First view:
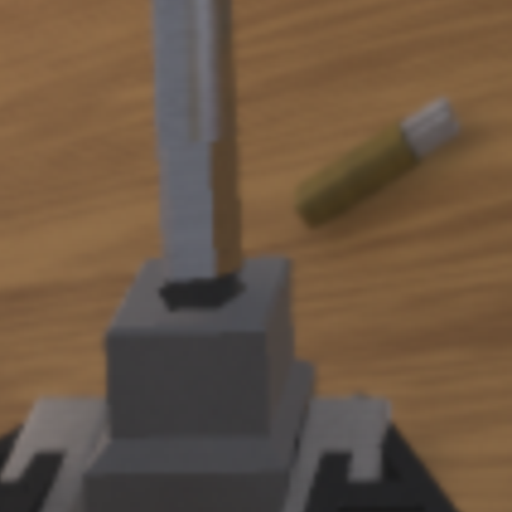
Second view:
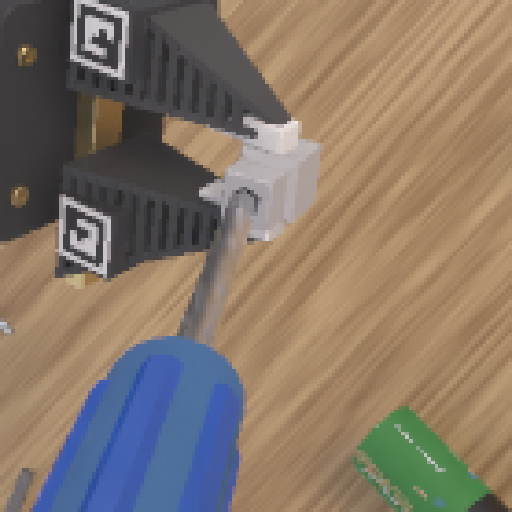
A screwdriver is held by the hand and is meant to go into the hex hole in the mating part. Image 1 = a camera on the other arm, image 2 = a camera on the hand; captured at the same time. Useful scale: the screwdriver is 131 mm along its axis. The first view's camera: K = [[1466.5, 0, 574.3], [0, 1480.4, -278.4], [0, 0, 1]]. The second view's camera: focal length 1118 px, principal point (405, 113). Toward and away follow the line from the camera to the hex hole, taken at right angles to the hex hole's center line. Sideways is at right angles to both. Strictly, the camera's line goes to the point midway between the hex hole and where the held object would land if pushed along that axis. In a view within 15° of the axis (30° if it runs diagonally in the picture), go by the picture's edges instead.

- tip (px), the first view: (203, 278)
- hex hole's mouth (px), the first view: (202, 289)
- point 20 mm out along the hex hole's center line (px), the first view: (192, 33)
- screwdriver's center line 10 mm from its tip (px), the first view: (197, 140)
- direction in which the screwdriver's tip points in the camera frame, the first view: [0.09, 0.97, -0.21]
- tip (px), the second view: (242, 203)
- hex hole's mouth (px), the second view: (245, 201)
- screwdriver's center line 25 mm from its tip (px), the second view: (225, 252)
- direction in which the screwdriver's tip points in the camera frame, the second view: [-0.01, -0.28, 0.96]
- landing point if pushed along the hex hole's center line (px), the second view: (244, 202)
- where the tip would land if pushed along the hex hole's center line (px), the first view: (203, 290)
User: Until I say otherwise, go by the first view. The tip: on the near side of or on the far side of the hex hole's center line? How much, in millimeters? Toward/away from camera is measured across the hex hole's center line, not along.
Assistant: 0.1 mm to the near side
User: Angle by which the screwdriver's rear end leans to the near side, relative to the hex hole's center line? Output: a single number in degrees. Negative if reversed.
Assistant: -20
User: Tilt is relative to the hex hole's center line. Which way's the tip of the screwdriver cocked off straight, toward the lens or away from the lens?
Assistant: Toward
